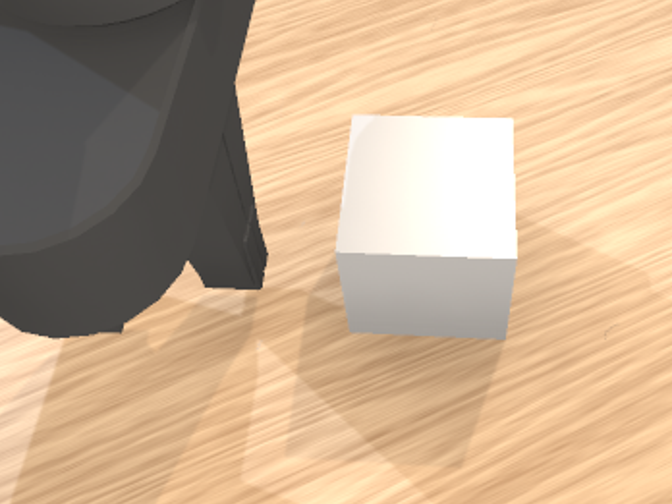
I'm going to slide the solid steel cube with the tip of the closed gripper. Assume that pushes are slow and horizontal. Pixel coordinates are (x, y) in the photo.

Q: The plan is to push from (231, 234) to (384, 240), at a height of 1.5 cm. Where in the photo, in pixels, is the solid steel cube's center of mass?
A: (429, 227)

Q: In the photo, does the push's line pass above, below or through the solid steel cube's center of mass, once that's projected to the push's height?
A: Through it

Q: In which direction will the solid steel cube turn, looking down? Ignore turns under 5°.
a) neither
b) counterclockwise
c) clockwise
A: a
